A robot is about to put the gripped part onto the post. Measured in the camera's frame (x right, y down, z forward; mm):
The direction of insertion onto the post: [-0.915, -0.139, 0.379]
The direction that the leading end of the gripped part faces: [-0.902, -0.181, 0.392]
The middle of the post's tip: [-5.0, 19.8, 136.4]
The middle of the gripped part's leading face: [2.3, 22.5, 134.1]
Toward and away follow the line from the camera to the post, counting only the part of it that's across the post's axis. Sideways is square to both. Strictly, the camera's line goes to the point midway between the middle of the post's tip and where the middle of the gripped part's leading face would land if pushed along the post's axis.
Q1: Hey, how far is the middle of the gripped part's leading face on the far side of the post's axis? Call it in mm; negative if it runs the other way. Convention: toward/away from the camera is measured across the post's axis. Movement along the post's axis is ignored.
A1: +1.0
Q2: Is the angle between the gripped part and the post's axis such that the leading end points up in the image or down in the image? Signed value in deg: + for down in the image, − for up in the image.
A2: -2.6
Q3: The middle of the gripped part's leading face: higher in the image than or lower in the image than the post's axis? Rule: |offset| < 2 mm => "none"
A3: none
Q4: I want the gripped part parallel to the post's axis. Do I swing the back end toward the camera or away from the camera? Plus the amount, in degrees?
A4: 0.4° away
